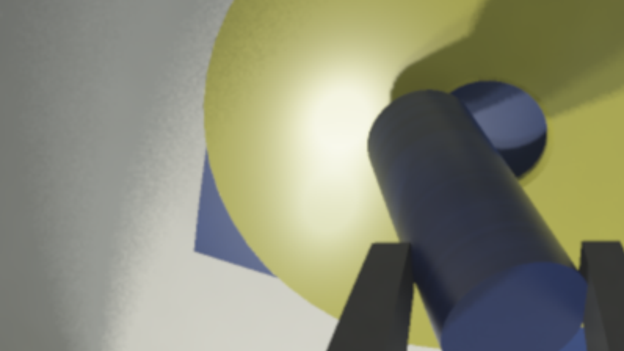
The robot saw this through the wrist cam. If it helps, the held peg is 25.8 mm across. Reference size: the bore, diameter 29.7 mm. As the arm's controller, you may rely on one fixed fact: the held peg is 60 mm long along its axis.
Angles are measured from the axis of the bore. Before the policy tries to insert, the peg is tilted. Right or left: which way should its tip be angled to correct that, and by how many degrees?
Right, 20 degrees
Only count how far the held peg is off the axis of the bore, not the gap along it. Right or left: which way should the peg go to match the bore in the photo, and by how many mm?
Right, 15.5 mm
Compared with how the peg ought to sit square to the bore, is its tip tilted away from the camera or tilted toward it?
Toward it
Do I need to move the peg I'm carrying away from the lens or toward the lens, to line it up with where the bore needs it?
I need to move it away from the lens.
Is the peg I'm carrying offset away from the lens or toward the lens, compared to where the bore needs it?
It's offset toward the lens.
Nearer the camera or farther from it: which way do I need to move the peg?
Farther from it.
